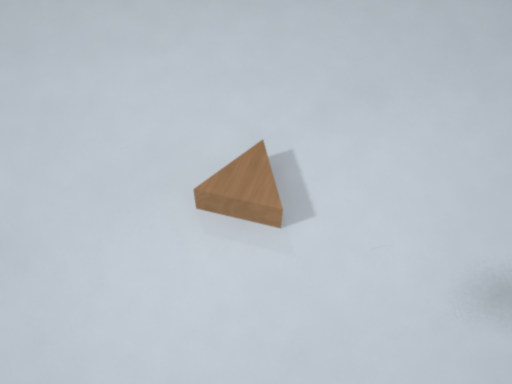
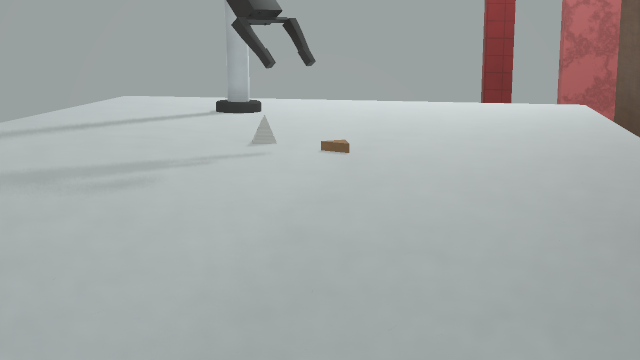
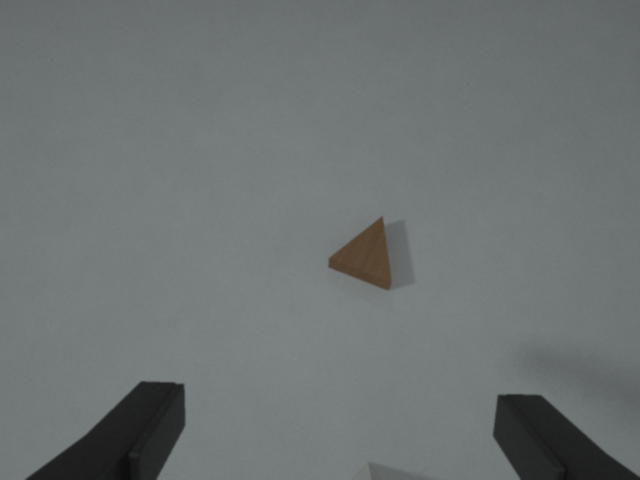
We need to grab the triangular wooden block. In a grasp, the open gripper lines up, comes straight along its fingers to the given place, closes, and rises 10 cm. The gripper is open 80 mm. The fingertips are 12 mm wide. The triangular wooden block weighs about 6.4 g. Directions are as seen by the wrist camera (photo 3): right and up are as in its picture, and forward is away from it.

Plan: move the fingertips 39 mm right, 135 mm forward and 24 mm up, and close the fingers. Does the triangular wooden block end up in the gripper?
No

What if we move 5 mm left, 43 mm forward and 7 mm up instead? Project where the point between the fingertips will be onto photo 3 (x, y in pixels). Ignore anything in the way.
(321, 339)
